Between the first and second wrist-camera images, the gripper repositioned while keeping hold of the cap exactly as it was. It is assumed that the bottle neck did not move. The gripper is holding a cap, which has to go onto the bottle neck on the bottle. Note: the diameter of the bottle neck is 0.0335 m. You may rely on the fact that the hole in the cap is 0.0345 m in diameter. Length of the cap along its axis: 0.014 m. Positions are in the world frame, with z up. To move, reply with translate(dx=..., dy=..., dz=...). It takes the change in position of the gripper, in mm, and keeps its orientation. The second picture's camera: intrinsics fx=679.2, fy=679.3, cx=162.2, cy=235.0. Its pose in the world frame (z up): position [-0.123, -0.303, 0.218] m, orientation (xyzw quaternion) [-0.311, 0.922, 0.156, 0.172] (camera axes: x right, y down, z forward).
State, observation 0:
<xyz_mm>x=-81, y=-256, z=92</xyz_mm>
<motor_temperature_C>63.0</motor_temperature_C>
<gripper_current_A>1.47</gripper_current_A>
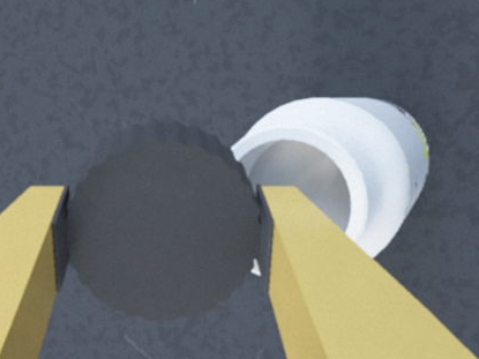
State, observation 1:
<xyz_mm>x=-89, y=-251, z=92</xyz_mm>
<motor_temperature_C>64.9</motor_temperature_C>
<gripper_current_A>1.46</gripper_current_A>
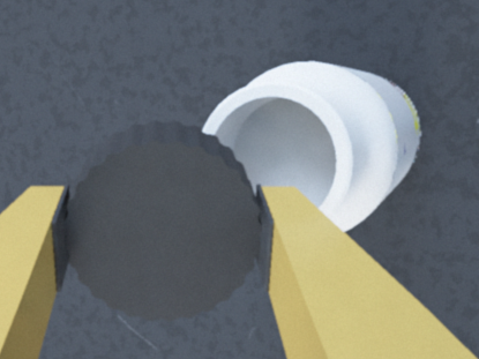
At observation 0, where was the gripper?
x=-81, y=-256, z=92
